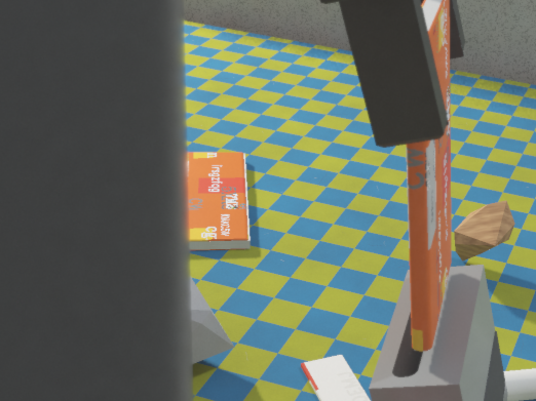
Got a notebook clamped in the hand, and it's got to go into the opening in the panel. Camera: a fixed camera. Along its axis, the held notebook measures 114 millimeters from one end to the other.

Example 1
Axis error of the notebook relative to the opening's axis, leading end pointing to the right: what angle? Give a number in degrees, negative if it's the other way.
-8.8
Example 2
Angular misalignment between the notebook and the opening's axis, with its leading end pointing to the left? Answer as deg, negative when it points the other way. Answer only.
8.8
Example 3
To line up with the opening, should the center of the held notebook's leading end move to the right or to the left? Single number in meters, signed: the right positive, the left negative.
-0.007
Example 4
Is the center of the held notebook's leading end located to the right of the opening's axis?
yes
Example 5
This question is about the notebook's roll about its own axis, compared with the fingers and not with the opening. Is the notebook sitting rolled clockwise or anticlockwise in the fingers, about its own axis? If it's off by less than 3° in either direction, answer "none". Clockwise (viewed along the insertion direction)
none
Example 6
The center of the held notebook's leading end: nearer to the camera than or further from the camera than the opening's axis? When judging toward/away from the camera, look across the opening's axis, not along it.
further
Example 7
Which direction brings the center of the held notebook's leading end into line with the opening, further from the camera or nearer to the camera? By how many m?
nearer, 0.004 m
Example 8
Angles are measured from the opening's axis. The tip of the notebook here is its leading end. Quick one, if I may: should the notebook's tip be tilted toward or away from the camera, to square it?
Toward
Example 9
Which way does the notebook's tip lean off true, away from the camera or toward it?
Away
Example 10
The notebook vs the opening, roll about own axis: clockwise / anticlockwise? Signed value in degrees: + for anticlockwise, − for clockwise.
1.1
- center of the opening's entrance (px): (418,322)
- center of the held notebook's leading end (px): (433,301)
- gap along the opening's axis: 0.005 m
